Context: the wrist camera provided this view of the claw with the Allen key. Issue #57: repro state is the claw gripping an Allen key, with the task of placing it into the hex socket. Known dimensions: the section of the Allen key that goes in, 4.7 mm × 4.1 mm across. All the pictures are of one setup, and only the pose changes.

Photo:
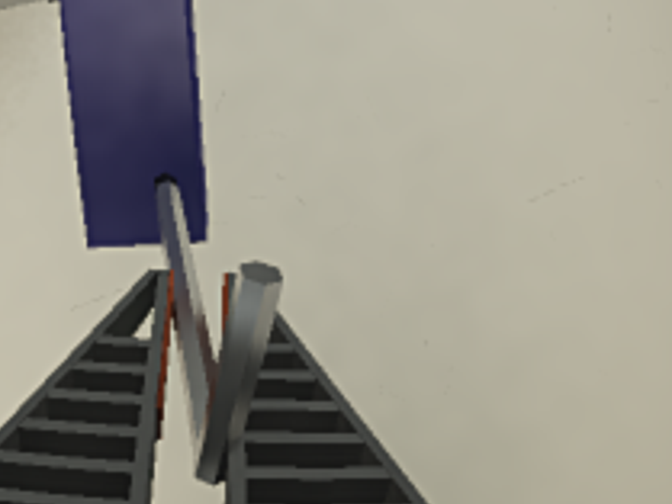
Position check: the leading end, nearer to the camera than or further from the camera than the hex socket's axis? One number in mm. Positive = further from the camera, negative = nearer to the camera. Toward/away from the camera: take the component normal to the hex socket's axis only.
-1.9

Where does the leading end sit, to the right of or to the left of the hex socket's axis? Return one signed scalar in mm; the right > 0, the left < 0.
+0.4

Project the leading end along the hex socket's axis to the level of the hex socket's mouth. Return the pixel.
(168, 175)

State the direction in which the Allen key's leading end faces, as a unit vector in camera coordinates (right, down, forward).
[-0.11, -0.34, 0.93]

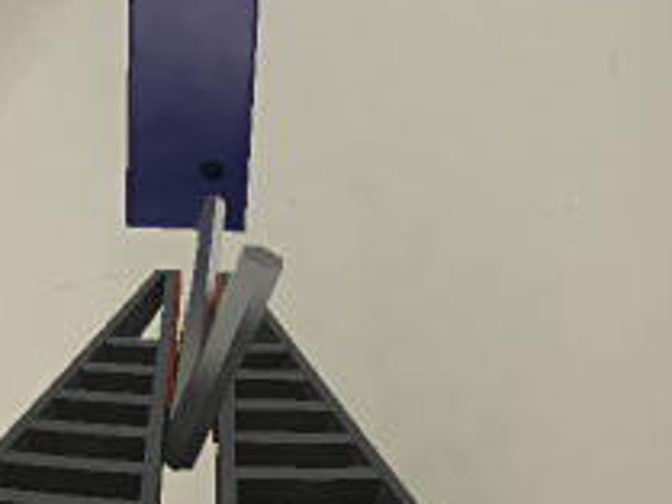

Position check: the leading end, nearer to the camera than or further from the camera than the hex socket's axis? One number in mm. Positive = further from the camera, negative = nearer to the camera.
+2.6

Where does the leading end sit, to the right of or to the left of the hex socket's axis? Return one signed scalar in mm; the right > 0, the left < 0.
+0.3

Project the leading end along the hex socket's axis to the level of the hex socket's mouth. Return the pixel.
(213, 183)

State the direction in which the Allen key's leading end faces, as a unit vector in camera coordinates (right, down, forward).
[0.07, -0.27, 0.96]

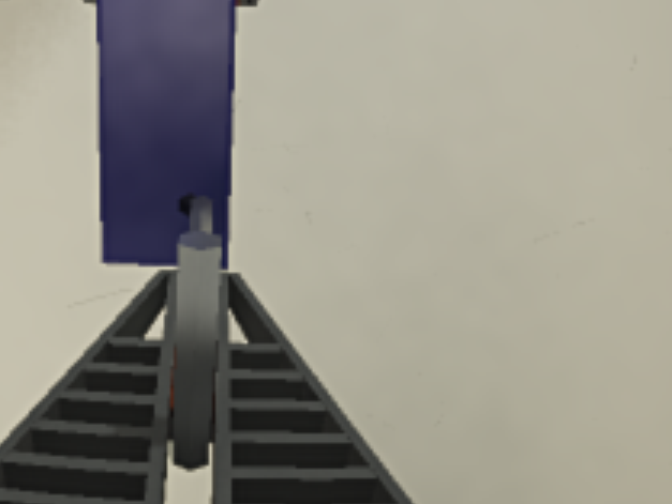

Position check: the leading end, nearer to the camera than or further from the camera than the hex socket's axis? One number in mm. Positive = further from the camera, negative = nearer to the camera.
-0.3

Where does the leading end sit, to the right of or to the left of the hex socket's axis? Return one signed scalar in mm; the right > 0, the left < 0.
+2.1

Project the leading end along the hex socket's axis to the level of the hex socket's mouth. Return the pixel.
(202, 205)

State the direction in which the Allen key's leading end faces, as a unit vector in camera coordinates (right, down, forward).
[0.03, -0.26, 0.96]

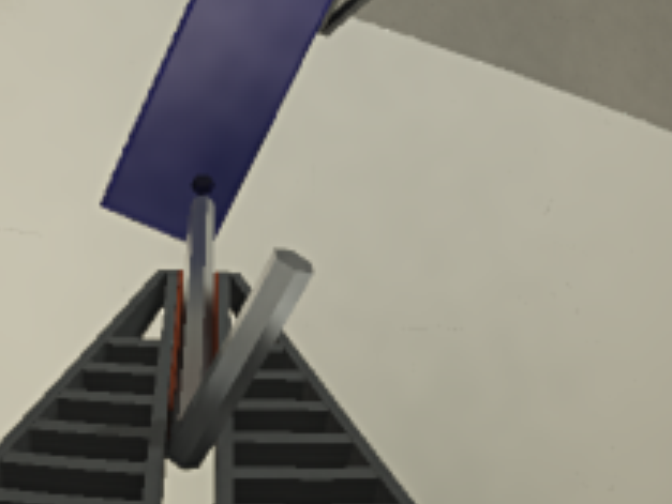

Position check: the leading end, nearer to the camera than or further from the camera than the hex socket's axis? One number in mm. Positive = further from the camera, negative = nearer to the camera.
0.0

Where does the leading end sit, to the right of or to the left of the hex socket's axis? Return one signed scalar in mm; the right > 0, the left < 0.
0.0

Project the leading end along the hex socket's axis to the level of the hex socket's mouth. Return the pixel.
(202, 184)

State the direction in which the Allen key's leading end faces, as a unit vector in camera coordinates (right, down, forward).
[0.03, -0.26, 0.96]

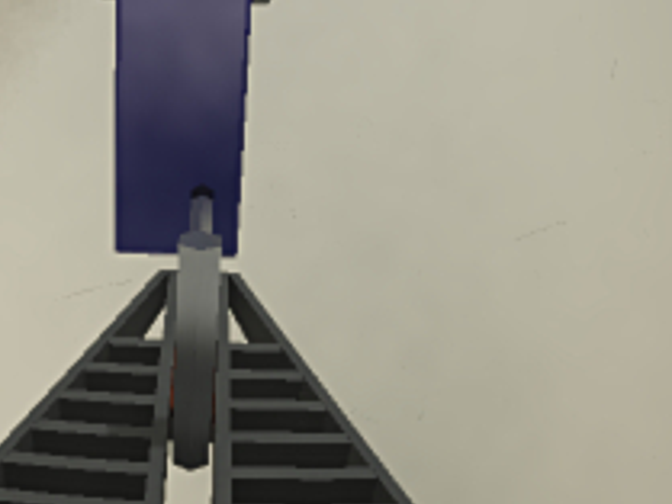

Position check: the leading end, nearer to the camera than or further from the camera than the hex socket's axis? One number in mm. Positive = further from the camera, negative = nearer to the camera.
0.0

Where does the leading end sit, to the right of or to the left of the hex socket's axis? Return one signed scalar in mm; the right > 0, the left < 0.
0.0

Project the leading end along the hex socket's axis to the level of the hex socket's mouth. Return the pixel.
(202, 196)

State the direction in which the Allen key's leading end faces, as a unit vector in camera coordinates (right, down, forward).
[0.03, -0.26, 0.96]

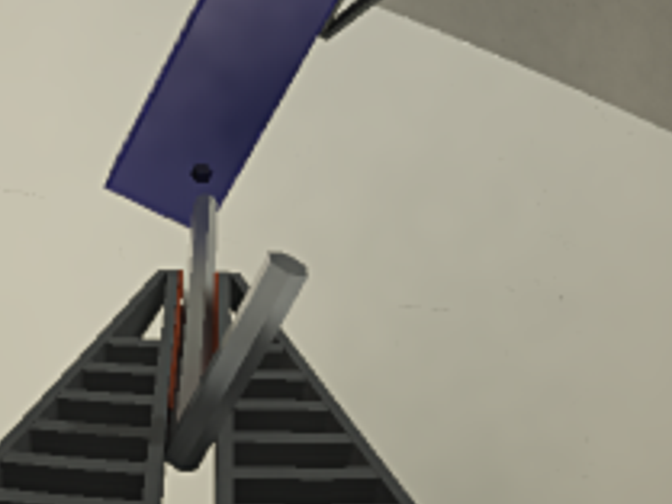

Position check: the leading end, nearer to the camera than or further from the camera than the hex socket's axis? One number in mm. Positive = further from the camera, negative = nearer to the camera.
-2.8

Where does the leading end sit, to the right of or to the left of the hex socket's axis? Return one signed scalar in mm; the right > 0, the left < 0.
+1.3

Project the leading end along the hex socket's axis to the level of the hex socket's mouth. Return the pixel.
(208, 161)

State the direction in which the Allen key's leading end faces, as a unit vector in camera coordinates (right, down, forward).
[0.04, -0.27, 0.96]

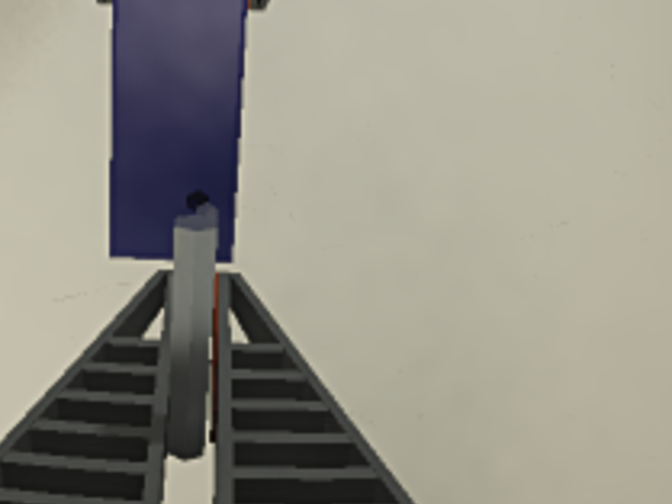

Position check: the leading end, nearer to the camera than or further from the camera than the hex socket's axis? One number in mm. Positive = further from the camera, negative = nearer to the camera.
+0.2

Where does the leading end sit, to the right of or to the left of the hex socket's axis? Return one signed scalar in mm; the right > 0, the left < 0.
+1.7

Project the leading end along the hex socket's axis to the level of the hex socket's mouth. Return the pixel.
(207, 203)

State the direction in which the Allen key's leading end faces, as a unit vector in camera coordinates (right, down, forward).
[0.05, -0.22, 0.97]

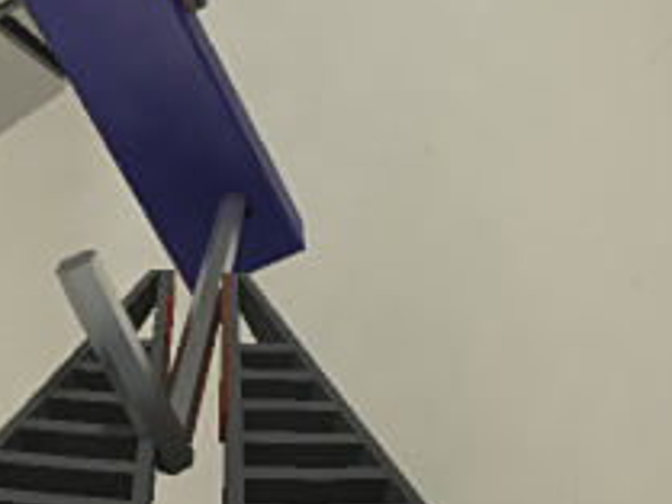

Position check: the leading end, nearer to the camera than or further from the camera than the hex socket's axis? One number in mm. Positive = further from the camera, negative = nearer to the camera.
-2.5

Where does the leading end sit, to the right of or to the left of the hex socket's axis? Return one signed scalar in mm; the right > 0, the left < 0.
-1.4

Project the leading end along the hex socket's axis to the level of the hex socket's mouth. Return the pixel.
(234, 197)

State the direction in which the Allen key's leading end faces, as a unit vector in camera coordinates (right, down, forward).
[0.15, -0.29, 0.94]
